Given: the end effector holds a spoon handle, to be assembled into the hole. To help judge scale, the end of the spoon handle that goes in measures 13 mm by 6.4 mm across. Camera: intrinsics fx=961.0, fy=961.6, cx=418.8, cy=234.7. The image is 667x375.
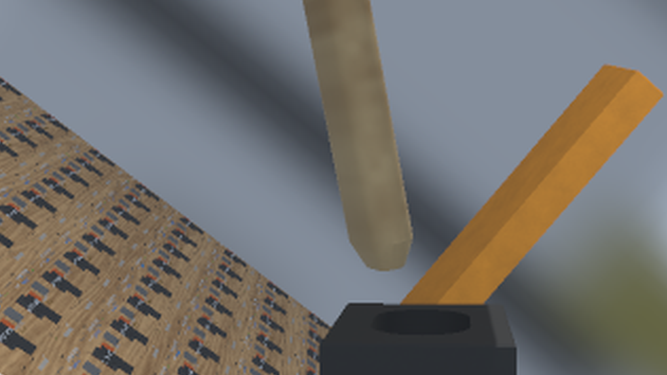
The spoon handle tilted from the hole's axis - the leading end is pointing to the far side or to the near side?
far side
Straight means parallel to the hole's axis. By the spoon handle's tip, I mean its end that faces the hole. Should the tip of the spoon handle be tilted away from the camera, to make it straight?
No
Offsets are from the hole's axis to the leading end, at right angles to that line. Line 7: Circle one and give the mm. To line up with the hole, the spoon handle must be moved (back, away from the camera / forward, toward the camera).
Back, away from the camera, 3.3 mm
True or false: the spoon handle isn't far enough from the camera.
True
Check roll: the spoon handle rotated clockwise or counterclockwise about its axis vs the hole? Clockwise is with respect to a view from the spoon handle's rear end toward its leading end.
counterclockwise
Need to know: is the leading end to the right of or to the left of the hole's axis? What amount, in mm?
left, 5.2 mm
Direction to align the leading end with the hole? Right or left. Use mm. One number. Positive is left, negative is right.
-5.2
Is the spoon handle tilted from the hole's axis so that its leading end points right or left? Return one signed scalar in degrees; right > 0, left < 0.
10
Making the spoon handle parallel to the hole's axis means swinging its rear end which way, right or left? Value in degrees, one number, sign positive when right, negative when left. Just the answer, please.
10
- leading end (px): (385, 265)
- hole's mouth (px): (421, 321)
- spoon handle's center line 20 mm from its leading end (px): (359, 126)
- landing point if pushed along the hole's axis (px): (385, 325)
